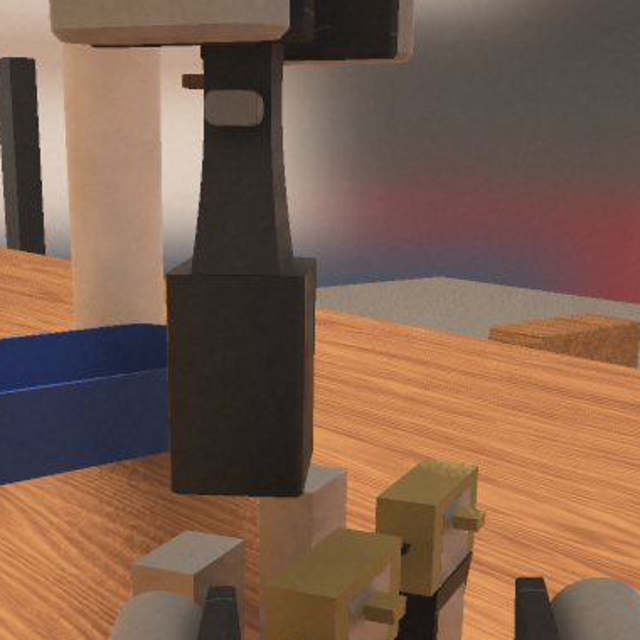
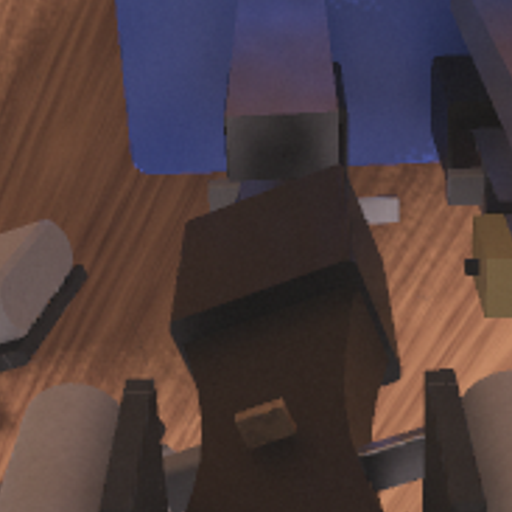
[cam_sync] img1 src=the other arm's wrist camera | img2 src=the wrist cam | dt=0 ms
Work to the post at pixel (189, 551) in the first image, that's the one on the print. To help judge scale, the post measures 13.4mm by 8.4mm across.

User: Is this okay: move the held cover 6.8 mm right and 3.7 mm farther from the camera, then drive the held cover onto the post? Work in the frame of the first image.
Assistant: No. That move goes the wrong way. Roll the held cover 20 degrees clockwise, as seen from its back end. Move the held cover 6.8 mm left and 3.7 mm farther from the camera. Then slide it straight on.
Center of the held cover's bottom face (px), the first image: (245, 471)
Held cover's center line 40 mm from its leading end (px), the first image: (245, 109)
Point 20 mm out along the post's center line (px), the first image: (187, 390)
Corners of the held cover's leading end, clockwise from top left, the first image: (197, 447), (313, 451), (302, 499), (168, 494)
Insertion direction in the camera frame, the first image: [-0.01, 0.96, 0.29]
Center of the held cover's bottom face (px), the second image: (284, 245)
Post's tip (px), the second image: (282, 146)
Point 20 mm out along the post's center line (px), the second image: (283, 216)
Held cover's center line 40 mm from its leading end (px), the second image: (286, 448)
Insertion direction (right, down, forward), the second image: [0.06, -0.46, 0.89]
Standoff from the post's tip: 11.2 mm
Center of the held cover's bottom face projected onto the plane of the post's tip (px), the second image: (284, 205)
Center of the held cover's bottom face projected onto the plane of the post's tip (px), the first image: (246, 561)
